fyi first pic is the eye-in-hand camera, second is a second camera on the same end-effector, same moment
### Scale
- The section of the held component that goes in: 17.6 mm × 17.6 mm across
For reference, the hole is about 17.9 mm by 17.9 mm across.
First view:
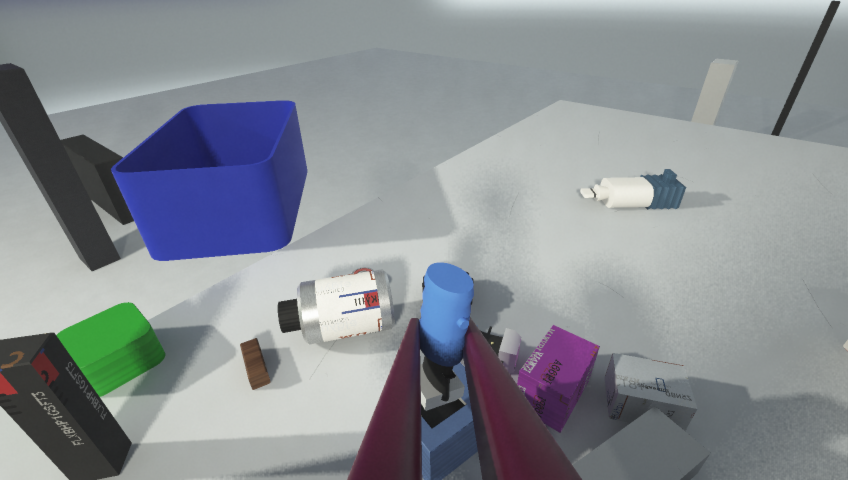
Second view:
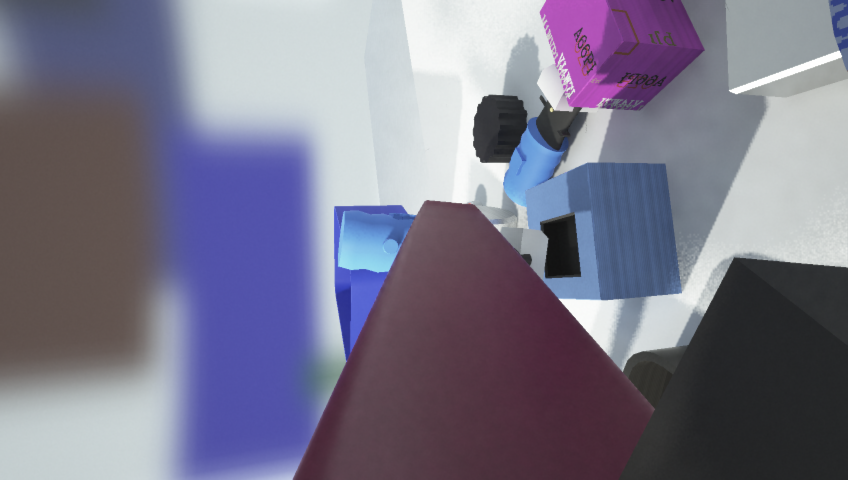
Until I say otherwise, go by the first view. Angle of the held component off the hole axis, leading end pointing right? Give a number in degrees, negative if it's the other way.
-6
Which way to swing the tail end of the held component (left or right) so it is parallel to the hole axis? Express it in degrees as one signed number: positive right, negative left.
-6
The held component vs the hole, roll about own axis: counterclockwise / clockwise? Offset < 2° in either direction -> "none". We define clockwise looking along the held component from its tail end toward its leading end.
Clockwise
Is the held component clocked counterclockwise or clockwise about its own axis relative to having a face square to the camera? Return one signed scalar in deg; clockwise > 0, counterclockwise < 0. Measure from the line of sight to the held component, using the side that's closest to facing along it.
-34
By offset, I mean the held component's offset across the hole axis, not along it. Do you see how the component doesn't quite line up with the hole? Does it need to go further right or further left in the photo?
It needs to go further right.
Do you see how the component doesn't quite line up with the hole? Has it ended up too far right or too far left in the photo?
It's ended up too far left.
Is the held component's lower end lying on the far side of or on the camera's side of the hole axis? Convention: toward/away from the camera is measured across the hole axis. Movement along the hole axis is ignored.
Camera's side
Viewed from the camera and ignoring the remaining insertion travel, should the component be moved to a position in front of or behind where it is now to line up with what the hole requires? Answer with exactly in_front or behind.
behind
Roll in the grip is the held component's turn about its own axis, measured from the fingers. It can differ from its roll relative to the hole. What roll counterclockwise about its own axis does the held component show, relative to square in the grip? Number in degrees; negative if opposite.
26
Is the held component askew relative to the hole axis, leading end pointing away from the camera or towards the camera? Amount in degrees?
Towards, 6°
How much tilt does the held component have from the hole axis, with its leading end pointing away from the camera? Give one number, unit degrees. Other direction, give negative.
-6
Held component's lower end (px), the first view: (433, 393)
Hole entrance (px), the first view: (436, 400)
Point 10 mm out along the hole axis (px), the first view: (436, 386)
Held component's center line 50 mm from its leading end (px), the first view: (447, 294)
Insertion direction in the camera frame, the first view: [0.02, 0.83, 0.55]
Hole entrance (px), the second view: (559, 247)
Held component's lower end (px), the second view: (533, 259)
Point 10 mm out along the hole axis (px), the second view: (530, 248)
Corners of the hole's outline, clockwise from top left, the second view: (541, 223), (573, 214), (579, 274), (546, 276)
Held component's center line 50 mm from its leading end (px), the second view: (369, 241)
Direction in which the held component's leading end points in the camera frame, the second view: [0.97, 0.11, 0.23]
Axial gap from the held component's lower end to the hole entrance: 10.9 mm
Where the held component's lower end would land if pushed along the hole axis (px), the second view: (565, 257)
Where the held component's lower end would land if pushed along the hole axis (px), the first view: (433, 409)
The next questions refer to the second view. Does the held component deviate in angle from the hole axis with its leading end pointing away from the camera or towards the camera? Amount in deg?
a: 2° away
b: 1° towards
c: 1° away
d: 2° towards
d
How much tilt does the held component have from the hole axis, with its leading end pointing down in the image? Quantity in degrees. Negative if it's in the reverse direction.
9
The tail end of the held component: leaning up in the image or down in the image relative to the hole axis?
Up
